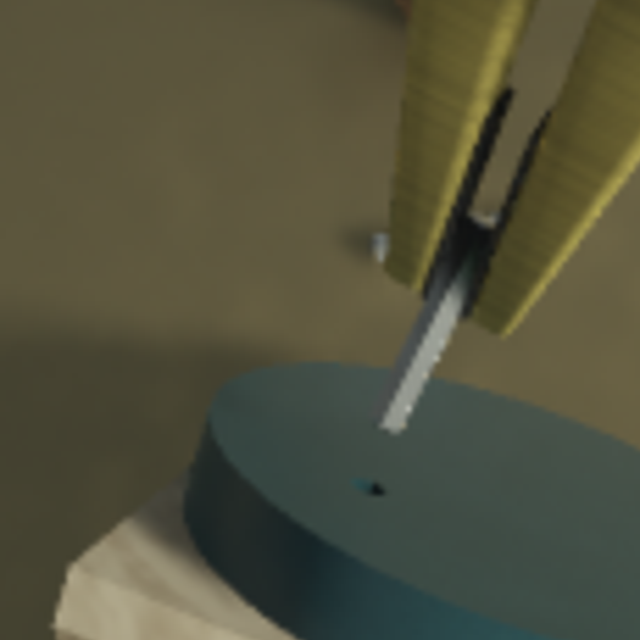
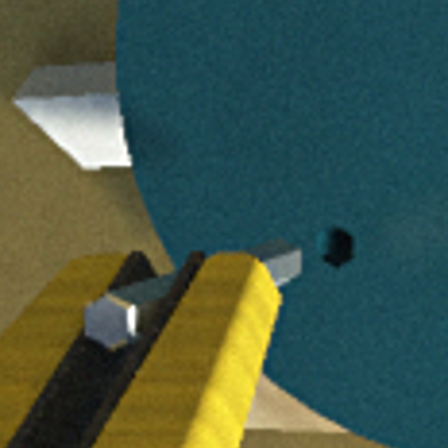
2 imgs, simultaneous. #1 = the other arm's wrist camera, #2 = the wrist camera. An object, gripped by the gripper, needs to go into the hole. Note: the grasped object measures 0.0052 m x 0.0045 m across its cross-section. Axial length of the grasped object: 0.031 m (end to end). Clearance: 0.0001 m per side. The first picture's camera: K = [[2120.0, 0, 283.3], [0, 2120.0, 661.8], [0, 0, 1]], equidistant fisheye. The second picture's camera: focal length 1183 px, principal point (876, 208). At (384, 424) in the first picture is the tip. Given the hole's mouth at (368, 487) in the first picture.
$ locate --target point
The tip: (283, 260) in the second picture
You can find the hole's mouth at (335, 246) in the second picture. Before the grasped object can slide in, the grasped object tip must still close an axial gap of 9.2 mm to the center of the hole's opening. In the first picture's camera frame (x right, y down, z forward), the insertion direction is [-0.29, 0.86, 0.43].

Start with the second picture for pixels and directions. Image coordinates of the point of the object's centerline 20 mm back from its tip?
(181, 296)

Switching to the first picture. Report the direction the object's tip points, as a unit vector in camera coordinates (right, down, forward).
[-0.41, 0.80, 0.43]

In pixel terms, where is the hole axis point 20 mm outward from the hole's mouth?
(414, 352)

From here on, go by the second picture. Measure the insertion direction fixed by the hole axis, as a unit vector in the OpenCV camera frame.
[0.13, -0.14, 0.98]

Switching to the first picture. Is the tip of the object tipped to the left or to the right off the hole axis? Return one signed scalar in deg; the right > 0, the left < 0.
-8

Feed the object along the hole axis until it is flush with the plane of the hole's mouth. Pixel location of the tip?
(363, 485)

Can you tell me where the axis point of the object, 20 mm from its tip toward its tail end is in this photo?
(449, 295)

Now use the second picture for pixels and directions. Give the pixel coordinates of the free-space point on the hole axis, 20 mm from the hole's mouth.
(225, 279)

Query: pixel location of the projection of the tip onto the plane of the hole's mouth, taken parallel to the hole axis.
(330, 246)
